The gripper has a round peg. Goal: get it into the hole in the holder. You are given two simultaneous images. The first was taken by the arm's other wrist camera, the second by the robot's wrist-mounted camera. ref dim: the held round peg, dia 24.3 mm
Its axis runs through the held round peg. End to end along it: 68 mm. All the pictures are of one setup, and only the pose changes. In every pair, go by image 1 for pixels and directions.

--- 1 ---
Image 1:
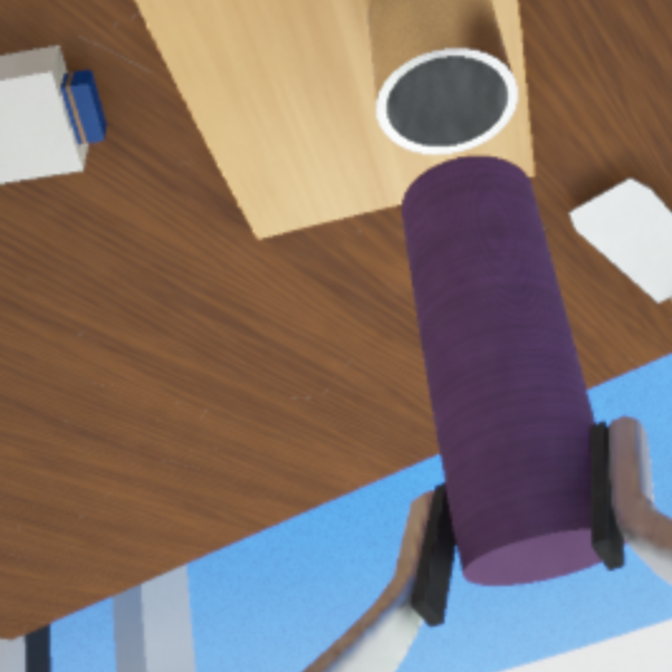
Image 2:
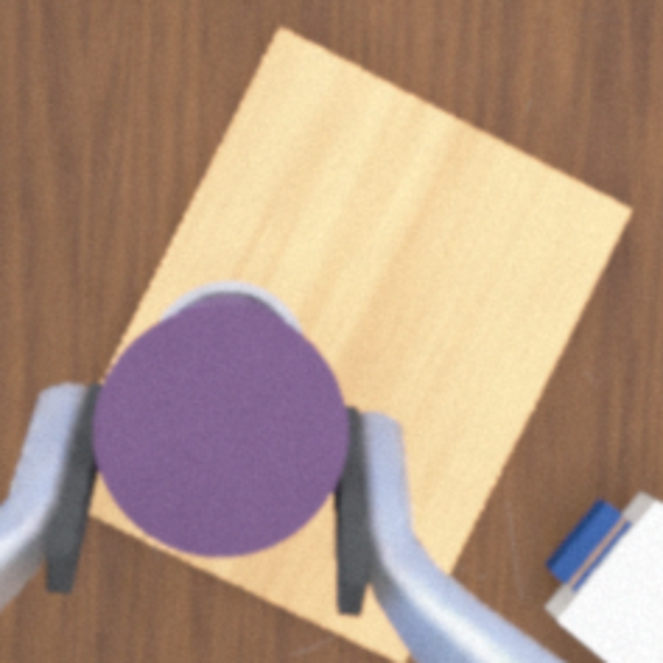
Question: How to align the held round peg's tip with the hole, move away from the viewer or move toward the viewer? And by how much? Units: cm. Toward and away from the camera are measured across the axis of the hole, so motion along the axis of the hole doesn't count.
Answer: 0.00 cm

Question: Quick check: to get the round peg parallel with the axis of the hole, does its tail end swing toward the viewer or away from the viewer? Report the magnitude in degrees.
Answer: 0.0 degrees

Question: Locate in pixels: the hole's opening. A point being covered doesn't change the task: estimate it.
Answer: [447, 103]

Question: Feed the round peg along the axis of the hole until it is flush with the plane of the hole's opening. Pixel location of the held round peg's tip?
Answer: [447, 103]

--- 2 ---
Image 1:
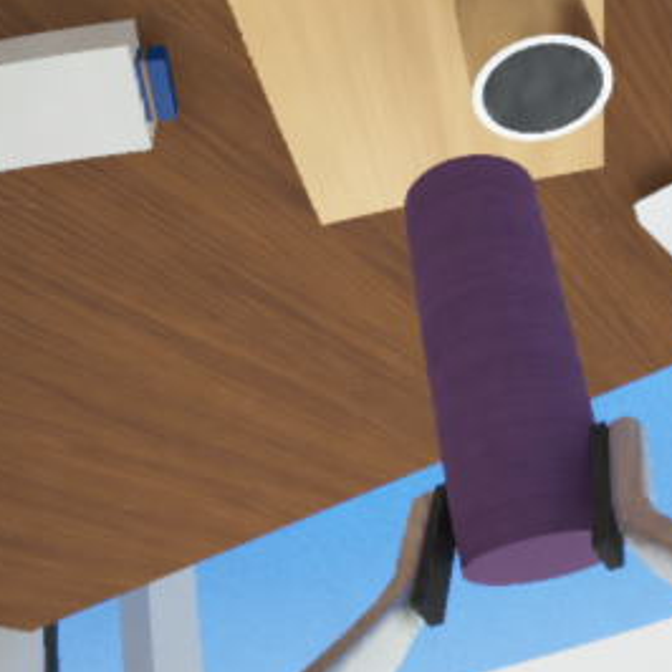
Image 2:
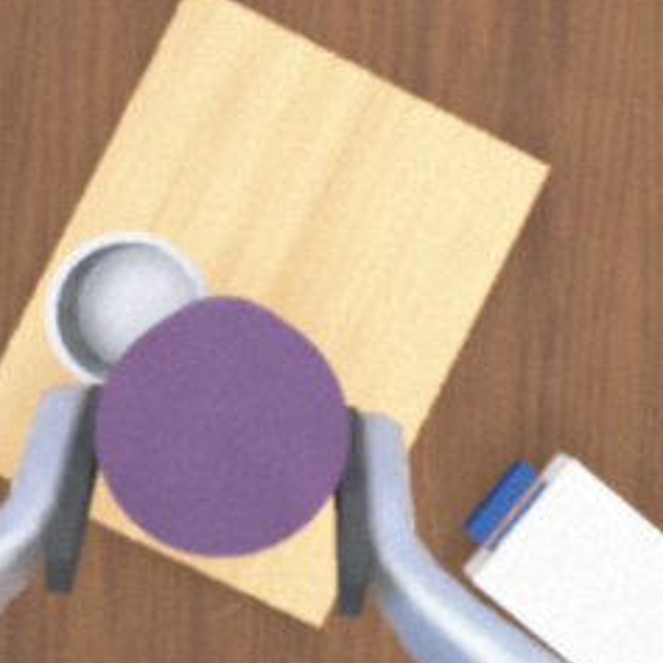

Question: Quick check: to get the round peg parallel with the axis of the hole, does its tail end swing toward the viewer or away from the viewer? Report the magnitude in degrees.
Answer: 0.0 degrees

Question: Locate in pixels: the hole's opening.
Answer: [543, 90]

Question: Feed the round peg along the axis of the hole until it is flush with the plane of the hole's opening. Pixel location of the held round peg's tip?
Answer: [452, 106]

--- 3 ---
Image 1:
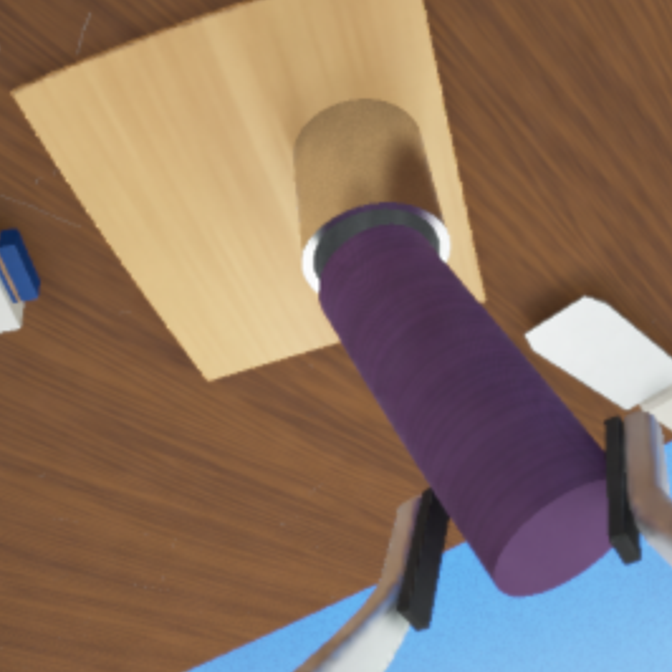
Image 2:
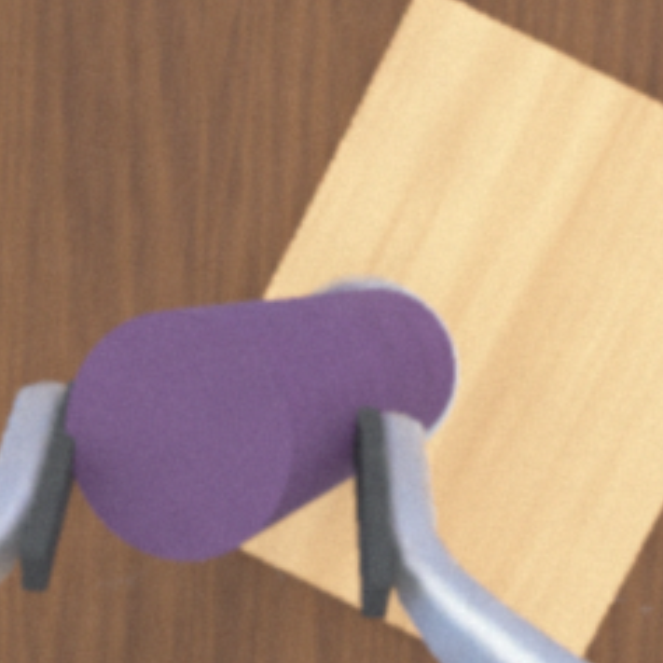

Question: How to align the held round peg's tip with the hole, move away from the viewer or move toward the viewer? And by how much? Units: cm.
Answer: 0.19 cm toward

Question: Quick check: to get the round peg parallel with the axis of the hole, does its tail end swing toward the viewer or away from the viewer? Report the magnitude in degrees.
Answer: 10.0 degrees away

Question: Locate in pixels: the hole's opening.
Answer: [376, 257]

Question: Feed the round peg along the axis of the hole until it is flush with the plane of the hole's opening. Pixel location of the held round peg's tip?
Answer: [374, 264]

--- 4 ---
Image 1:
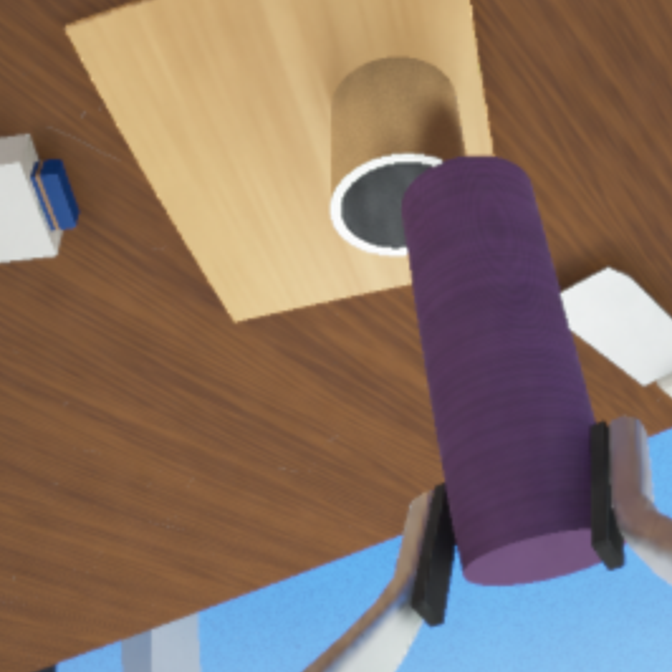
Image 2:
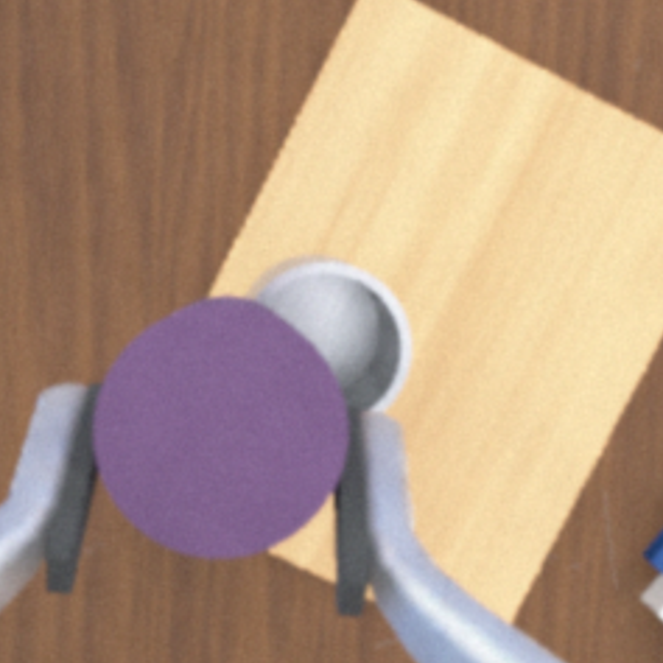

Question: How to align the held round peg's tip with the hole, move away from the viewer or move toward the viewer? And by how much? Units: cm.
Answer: 1.04 cm away

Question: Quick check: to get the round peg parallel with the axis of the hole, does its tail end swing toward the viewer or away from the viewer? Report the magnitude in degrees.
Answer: 3.2 degrees toward

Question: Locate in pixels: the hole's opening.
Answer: [402, 207]

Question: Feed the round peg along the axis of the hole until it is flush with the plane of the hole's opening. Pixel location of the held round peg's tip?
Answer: [460, 161]

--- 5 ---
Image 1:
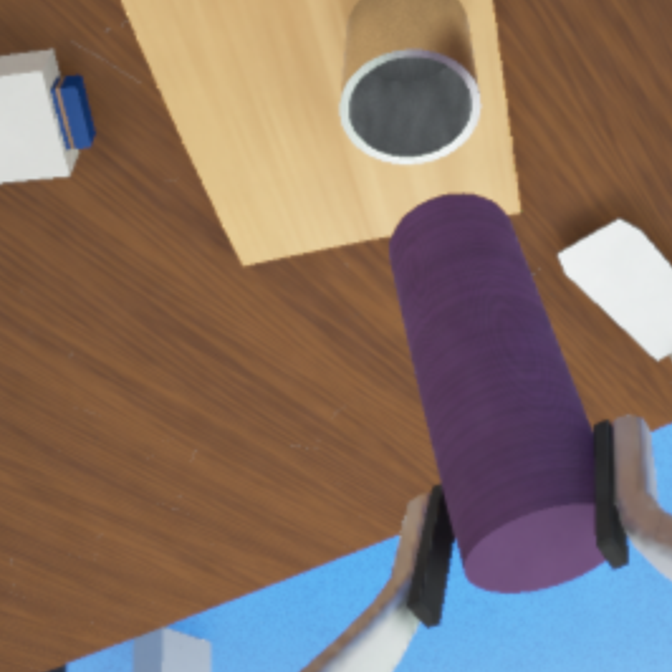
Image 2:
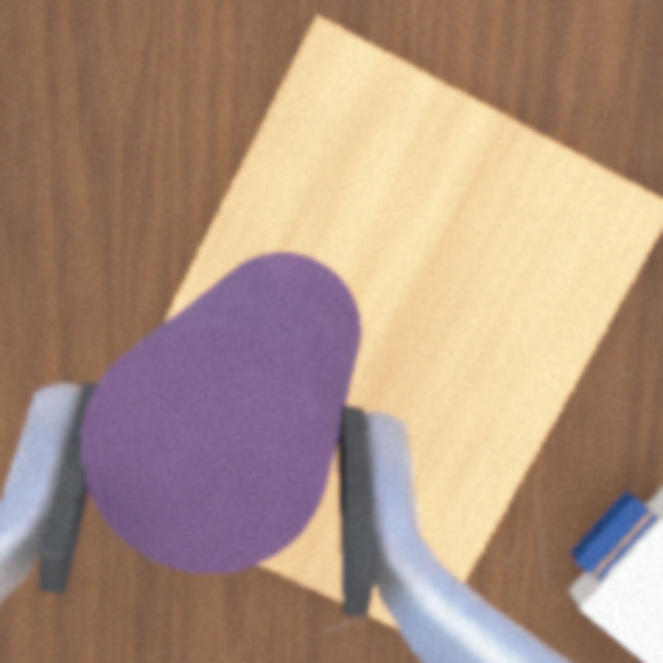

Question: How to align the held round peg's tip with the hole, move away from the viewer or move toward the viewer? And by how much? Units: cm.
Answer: 1.35 cm toward

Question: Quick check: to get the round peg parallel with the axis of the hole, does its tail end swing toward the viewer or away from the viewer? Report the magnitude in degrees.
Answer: 3.8 degrees away

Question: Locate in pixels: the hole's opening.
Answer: [410, 109]

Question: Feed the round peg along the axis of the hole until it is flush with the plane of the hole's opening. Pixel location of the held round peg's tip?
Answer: [443, 158]

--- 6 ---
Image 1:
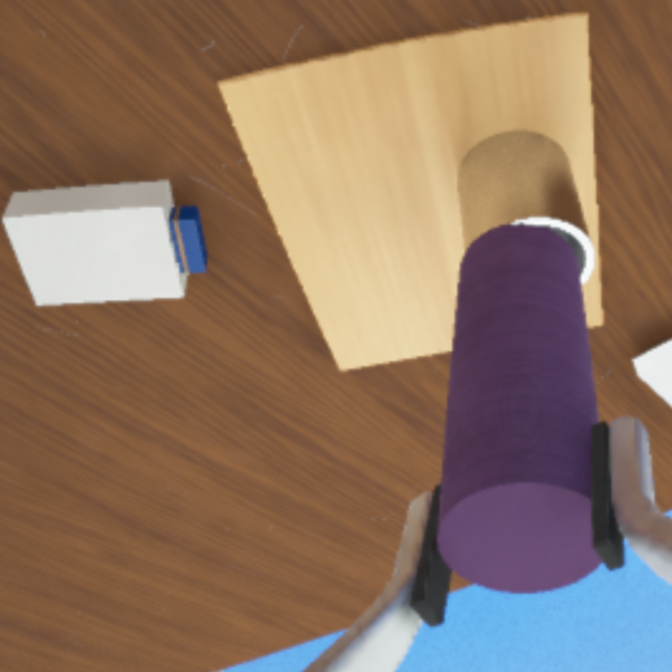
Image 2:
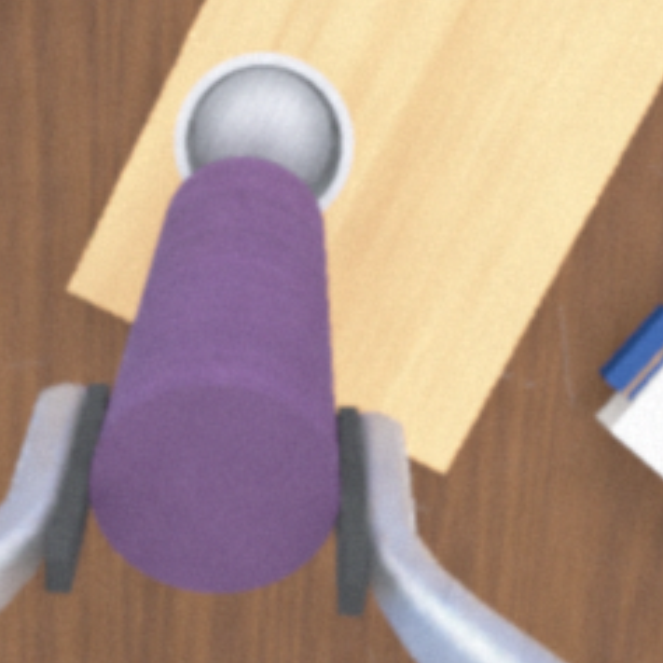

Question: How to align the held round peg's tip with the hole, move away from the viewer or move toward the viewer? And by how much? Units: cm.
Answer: 1.27 cm away

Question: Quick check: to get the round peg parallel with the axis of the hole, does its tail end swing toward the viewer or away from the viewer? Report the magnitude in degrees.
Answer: 14.3 degrees away

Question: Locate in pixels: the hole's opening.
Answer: [530, 266]

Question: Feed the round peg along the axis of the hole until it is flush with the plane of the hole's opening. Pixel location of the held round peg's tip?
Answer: [511, 227]
